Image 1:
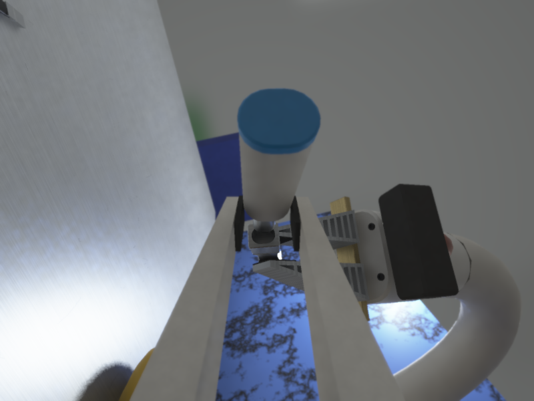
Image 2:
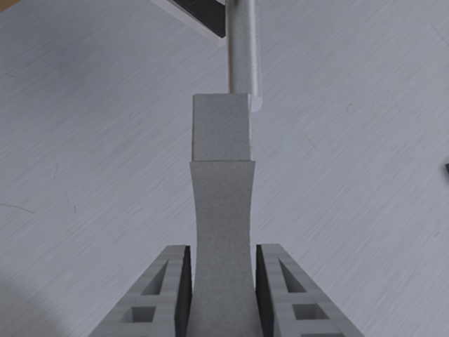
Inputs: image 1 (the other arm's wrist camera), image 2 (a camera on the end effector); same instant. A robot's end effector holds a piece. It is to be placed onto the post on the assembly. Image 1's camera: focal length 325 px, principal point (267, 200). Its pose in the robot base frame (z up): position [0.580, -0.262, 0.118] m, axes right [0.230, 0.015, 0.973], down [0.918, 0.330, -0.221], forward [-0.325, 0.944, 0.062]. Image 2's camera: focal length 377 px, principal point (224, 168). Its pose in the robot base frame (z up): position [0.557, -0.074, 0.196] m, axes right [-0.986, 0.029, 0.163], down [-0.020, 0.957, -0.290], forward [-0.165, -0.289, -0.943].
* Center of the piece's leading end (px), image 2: (221, 110)
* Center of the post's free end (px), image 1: (264, 224)

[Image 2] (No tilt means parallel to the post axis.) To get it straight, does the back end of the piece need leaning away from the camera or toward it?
Away from the camera

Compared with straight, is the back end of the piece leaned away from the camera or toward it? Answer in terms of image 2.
Toward the camera
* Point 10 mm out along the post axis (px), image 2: (245, 148)
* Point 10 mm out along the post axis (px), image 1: (263, 229)
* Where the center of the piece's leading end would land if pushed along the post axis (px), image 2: (221, 106)
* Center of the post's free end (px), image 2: (244, 104)
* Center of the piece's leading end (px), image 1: (263, 235)

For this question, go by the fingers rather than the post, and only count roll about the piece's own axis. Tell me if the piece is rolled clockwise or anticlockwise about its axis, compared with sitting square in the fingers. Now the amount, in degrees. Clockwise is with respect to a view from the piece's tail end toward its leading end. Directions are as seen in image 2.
0 degrees
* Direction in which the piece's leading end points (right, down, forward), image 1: [-0.07, -0.34, -0.94]
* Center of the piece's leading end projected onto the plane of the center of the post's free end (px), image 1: (263, 234)
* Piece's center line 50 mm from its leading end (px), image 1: (269, 254)

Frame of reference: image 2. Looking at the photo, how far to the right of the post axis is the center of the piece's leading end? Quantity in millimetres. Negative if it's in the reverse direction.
-5

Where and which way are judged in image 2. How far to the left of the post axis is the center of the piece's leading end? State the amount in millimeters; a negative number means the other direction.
+5

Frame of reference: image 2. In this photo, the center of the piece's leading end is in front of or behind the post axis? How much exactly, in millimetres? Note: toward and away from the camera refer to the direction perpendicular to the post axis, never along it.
0 mm
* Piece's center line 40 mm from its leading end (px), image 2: (224, 304)
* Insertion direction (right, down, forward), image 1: [0.05, -0.34, -0.94]
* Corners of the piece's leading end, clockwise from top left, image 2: (192, 92), (251, 92), (246, 125), (197, 125)

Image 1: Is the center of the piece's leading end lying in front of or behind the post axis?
In front

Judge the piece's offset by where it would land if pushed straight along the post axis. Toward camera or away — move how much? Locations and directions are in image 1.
5 mm away from the camera.
